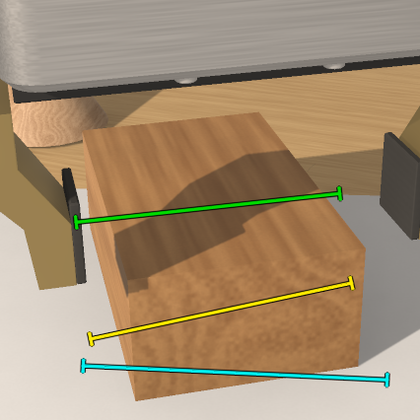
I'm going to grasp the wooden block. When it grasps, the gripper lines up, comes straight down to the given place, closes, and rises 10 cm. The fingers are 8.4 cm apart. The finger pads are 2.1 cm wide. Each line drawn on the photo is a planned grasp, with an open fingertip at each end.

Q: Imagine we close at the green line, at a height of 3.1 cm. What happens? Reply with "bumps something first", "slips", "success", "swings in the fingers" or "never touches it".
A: success
